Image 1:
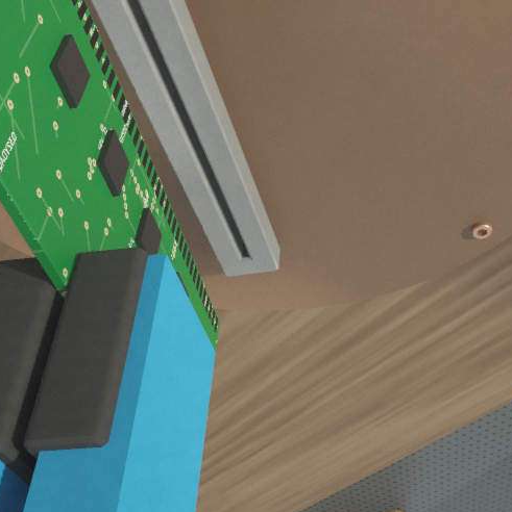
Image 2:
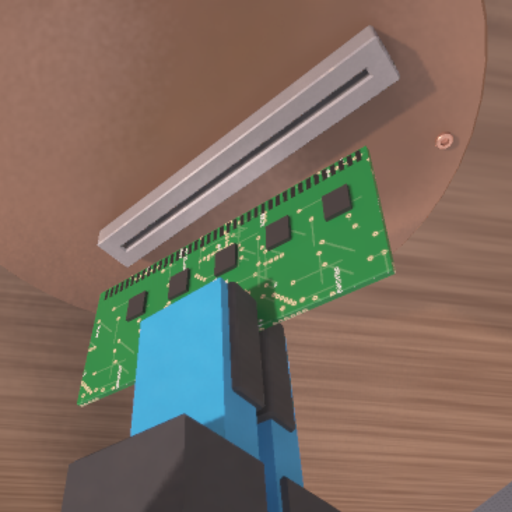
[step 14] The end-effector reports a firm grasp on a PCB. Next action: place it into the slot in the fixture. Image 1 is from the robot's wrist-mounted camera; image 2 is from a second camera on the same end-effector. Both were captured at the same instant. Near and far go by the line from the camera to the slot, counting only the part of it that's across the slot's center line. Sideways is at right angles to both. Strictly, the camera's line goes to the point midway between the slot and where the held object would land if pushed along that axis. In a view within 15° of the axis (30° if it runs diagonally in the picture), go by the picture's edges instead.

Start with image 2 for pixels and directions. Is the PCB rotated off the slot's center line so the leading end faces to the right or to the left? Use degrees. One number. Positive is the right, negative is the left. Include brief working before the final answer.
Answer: Leading end at [216, 231]
10 mm back along its center line: [214, 260]
If it were straight, that would be at [216, 259]
The difference has a component of 2.2 px to the left
At about 4.25 px/mm, that's 2.2 / 4.25 = 0.5 mm
Its back end leans asin(0.5 / 10) = 3° that way, so its leading end points to the right
So: 3
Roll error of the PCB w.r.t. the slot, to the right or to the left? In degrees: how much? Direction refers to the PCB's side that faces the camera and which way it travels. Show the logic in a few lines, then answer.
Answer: Across its leading end, its midline runs from [107, 292] to [359, 152]
Matched to the slot, that would run from [111, 295] to [355, 146]
So it's rolled about 3° to the right
So: 3° right
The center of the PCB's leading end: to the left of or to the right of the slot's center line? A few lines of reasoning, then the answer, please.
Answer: Leading end at [216, 231], slot at [229, 172]
Gap along the axis ≈ 18.6 mm
Pushed straight in, it lands at [215, 186]
Its miss has a component of 15.5 px to the left
Scale that way ≈ 3.77 px/mm
Offset = 15.5 / 3.77 = 4.1 mm
So: left
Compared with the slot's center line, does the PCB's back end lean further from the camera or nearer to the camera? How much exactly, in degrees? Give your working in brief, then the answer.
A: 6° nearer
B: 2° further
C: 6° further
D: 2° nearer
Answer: Leading end at [216, 231]
10 mm back along its center line: [214, 260]
If it were straight, that would be at [216, 259]
The difference has a component of 1.0 px further from the camera
At about 3.13 px/mm, that's 1.0 / 3.13 = 0.3 mm
Its back end leans asin(0.3 / 10) = 2° that way, so its leading end points nearer to the camera
So: B
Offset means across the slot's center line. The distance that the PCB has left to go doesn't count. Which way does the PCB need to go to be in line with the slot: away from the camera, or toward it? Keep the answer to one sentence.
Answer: It needs to go toward the camera.
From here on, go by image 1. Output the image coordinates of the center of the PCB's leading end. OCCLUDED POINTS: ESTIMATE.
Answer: [146, 158]
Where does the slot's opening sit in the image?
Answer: [179, 111]
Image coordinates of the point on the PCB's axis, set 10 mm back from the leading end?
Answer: [134, 200]
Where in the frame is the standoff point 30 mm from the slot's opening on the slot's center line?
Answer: [153, 235]
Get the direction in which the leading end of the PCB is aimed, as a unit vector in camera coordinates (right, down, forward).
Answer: [0.01, -0.75, 0.66]
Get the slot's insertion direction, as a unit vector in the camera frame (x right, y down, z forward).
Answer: [0.00, -0.79, 0.62]
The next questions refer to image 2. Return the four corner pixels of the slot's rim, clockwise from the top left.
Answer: [125, 244], [360, 74], [364, 80], [129, 248]
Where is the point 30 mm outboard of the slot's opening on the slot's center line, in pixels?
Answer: [234, 249]
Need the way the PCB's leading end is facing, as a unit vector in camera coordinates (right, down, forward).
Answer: [0.03, -0.79, 0.61]
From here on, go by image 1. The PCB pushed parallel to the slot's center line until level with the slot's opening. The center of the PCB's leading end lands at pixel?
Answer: [163, 85]
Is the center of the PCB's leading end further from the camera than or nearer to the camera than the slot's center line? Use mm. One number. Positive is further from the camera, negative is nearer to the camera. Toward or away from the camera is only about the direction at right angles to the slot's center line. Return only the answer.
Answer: -4.6
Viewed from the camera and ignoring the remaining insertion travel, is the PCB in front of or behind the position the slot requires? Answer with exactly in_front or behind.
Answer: in_front
